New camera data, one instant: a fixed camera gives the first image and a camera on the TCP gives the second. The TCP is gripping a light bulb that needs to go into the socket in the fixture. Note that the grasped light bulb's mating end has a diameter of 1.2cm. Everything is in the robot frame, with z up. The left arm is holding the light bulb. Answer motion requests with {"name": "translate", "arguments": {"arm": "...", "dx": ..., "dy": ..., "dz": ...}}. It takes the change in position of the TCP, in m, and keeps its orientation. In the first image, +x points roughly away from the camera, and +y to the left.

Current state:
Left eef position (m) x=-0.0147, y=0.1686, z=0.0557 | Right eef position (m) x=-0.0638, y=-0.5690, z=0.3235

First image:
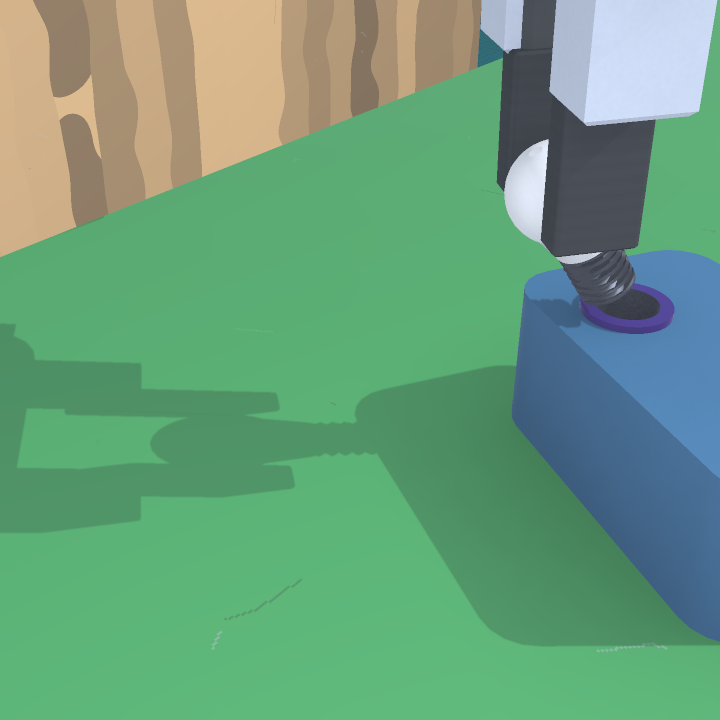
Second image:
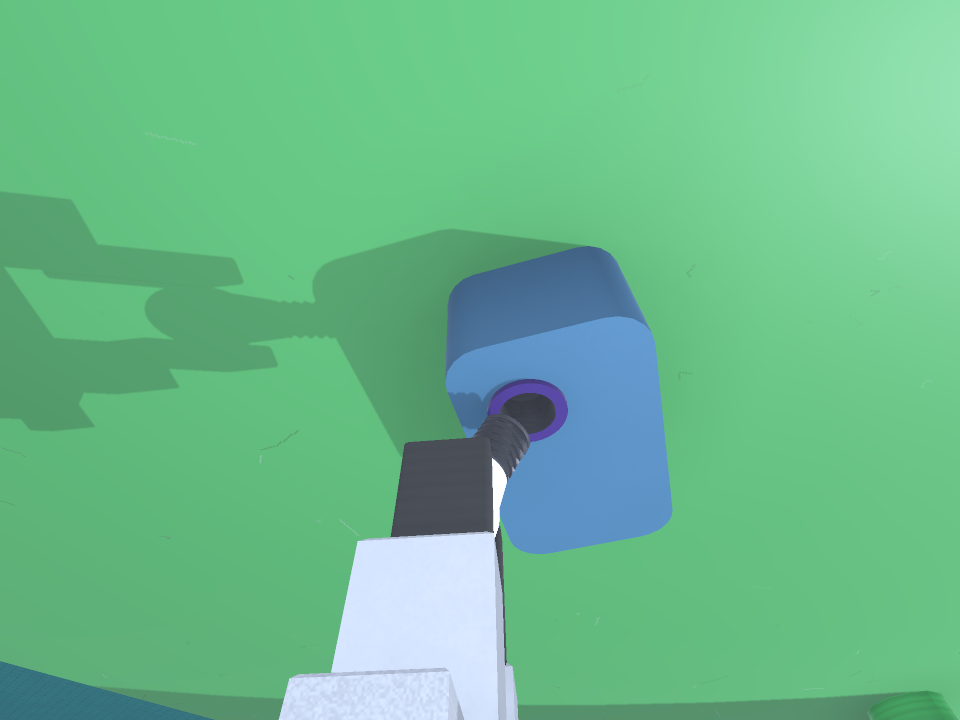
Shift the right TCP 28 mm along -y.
{"name": "translate", "arguments": {"arm": "right", "dx": 0.0000, "dy": -0.0280, "dz": 0.0000}}
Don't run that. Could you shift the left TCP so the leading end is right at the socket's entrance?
{"name": "translate", "arguments": {"arm": "left", "dx": 0.0021, "dy": -0.0046, "dz": -0.0049}}
